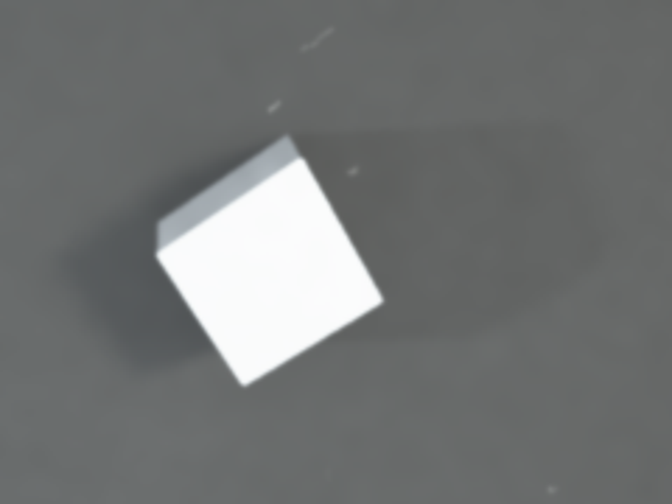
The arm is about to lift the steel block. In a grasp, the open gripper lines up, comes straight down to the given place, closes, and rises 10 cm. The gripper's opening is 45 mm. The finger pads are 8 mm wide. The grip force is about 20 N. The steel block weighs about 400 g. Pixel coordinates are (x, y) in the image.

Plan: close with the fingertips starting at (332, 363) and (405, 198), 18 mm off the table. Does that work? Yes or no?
No
